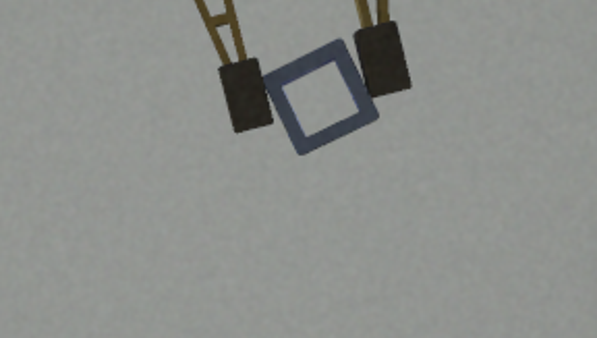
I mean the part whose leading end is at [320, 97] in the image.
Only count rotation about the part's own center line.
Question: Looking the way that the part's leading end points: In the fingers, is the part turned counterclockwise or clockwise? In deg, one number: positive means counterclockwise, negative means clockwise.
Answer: -11
